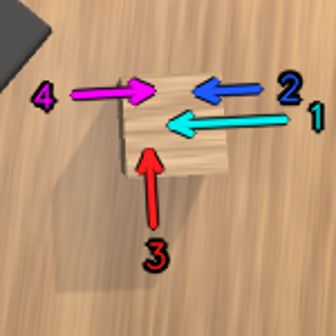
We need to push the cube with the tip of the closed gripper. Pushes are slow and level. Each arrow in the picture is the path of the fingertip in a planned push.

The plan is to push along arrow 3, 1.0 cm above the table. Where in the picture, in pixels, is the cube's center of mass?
(168, 125)

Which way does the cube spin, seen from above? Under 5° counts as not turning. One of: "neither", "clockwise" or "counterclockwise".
clockwise
